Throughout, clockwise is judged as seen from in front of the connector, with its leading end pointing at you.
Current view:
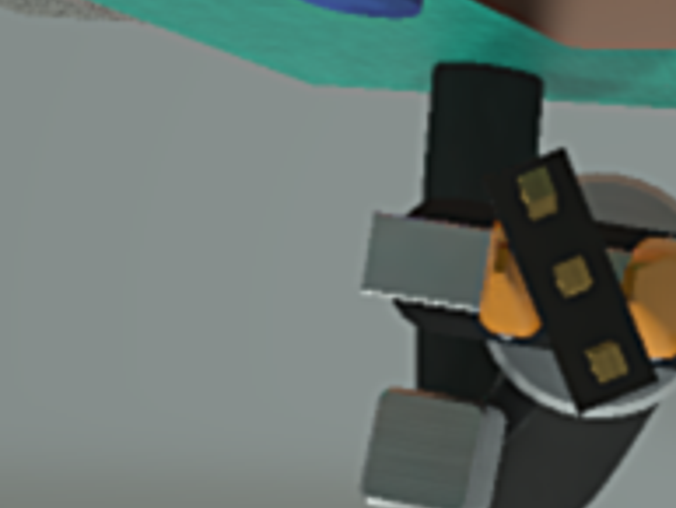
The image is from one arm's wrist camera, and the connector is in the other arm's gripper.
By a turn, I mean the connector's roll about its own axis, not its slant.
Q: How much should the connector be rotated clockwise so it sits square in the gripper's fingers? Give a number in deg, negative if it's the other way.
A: 31

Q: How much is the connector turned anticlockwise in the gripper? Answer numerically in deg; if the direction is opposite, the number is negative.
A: 31
